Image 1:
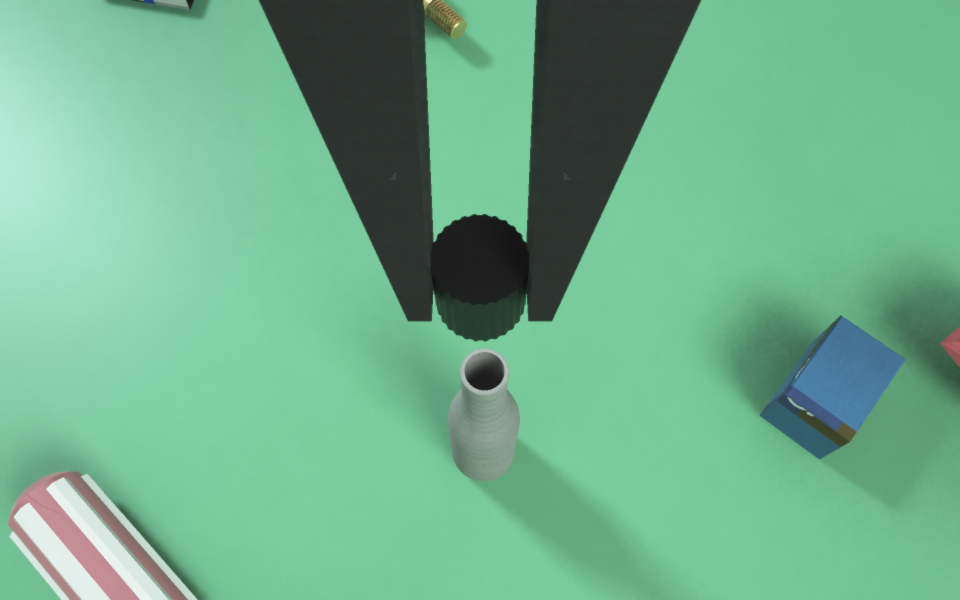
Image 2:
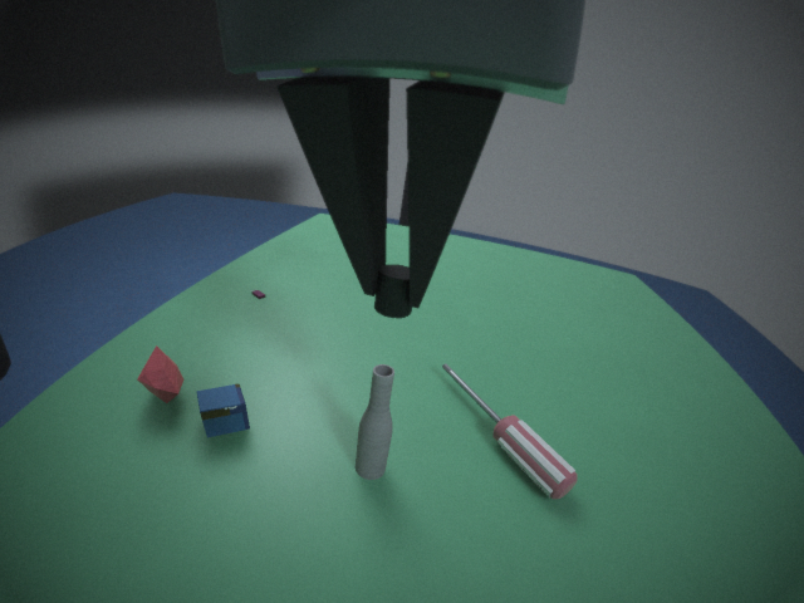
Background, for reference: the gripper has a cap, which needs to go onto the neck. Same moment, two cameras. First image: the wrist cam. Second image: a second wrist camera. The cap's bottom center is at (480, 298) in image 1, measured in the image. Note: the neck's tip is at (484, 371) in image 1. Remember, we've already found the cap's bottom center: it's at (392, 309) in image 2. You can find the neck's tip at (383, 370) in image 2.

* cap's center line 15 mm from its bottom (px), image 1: (479, 264)
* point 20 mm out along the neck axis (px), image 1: (485, 340)
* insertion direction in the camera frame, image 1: [0.00, 0.37, 0.93]
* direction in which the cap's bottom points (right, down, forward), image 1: [0.01, 0.37, 0.93]
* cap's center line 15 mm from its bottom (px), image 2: (397, 276)
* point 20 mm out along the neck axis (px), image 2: (388, 335)
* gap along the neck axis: 35.2 mm
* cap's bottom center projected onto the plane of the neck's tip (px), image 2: (383, 373)
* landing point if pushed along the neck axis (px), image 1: (480, 359)

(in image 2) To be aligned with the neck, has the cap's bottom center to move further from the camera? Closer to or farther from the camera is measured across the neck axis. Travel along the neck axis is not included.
yes

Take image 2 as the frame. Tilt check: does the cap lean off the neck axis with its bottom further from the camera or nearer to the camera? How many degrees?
0 deg
